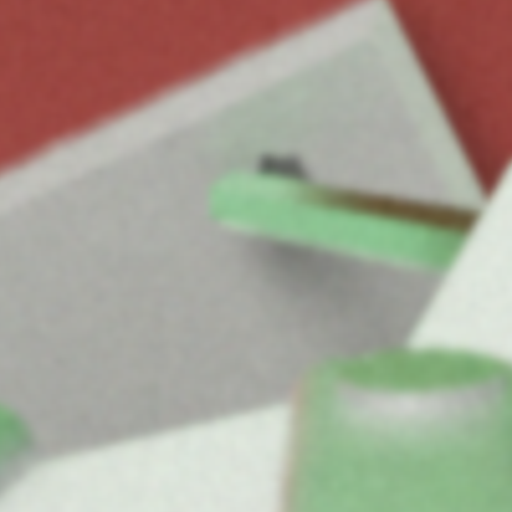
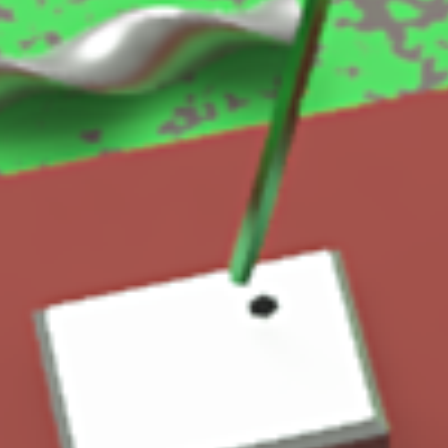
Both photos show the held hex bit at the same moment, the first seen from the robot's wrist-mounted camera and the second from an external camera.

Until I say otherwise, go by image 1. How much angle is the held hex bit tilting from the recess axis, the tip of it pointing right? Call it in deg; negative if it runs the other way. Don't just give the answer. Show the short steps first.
Tip at [235, 200]
30 mm back along its center line: [386, 229]
If it were straight, that would be at [243, 300]
The difference has a component of 147.1 px right
At about 20.5 px/mm, that's 147.1 / 20.5 = 7.2 mm
Its rear end leans asin(7.2 / 30) = 14° that way, so its tip points left
Final answer: -14

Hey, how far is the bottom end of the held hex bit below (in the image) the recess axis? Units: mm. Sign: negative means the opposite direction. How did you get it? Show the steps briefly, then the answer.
Tip at [235, 200], recess at [280, 191]
Gap along the axis ≈ 3.9 mm
Pushed straight in, it lands at [234, 189]
Its miss has a component of 3.0 px toward the top of the picture
Scale that way ≈ 16.64 px/mm
Offset = 3.0 / 16.64 = 0.2 mm
Final answer: -0.2

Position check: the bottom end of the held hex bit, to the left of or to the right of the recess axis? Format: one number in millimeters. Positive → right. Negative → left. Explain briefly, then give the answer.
Tip at [235, 200], recess at [280, 191]
Gap along the axis ≈ 3.9 mm
Pushed straight in, it lands at [234, 189]
Its miss has a component of 46.0 px left
Scale that way ≈ 17.29 px/mm
Offset = 46.0 / 17.29 = 2.7 mm
Final answer: -2.7
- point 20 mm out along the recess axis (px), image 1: [290, 251]
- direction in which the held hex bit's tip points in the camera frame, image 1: [-0.46, -0.06, 0.88]
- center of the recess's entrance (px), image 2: [263, 305]
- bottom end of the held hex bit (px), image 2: [239, 280]
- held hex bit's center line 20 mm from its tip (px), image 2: [271, 166]
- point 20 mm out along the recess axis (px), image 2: [251, 196]
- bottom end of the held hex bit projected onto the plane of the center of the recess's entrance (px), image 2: [242, 301]

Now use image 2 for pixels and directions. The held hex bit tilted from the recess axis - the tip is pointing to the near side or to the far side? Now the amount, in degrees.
1° to the near side

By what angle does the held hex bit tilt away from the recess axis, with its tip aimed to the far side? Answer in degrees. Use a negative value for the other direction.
-1
